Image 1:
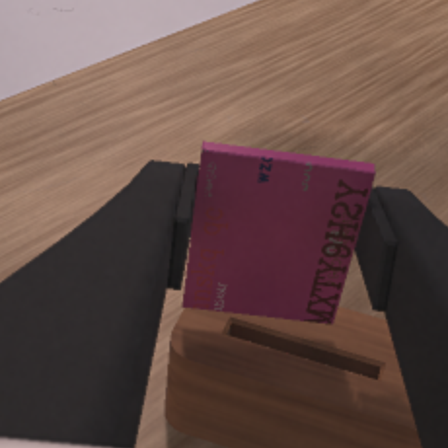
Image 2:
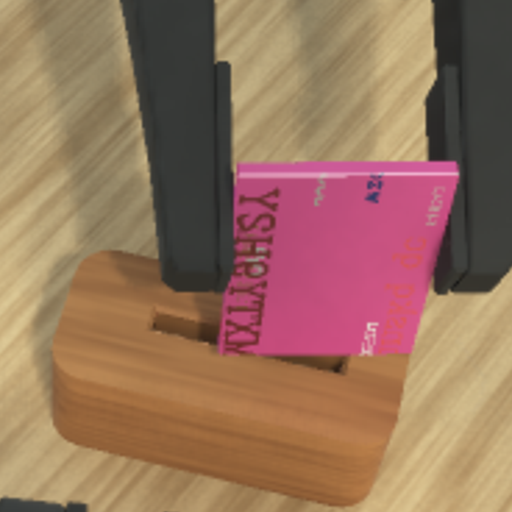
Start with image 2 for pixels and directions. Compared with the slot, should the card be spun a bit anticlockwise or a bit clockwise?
clockwise

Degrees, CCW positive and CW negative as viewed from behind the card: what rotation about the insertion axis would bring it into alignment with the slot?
-15.1°

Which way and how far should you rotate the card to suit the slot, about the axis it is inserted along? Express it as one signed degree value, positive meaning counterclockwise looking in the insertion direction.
-15.1°

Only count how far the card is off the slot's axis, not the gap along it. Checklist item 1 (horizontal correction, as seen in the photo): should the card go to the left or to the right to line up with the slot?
Left

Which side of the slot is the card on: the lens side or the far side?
the lens side

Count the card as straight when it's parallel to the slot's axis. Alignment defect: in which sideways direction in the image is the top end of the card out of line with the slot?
Left

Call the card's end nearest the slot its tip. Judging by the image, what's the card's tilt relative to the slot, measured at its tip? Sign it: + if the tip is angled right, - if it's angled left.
2.6°

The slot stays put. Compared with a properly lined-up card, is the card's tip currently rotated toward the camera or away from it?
The tip is rotated 4.2° toward the camera.
